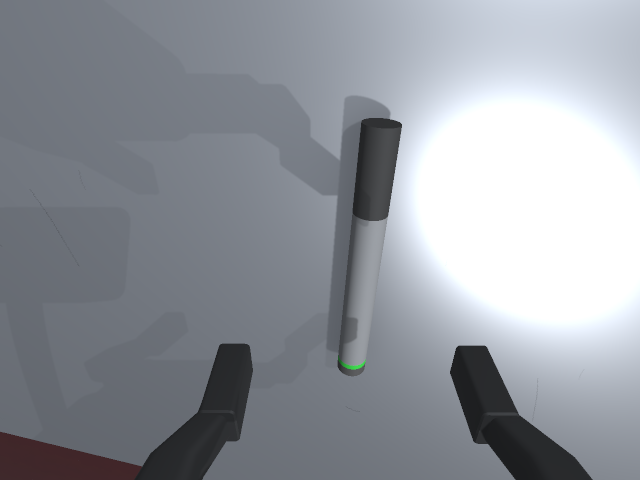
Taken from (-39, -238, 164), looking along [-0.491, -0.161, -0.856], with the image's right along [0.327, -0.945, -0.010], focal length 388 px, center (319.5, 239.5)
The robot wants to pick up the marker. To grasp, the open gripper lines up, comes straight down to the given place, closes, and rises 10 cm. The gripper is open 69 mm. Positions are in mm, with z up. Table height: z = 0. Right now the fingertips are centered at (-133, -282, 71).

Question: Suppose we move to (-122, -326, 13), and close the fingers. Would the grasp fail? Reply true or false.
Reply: true

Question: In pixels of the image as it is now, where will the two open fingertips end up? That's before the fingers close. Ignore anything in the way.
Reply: (368, 269) and (512, 270)

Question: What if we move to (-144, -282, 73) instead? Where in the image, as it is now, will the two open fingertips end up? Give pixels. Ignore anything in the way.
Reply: (243, 381) and (438, 382)

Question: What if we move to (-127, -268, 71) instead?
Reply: (217, 335) and (426, 336)

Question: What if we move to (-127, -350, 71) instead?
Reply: (437, 391) and (627, 392)

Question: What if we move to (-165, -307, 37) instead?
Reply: (299, 358) and (446, 359)

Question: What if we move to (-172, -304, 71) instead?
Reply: (282, 433) and (454, 435)

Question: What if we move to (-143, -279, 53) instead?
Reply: (247, 337) and (422, 338)

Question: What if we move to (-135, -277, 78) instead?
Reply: (235, 373) and (444, 374)
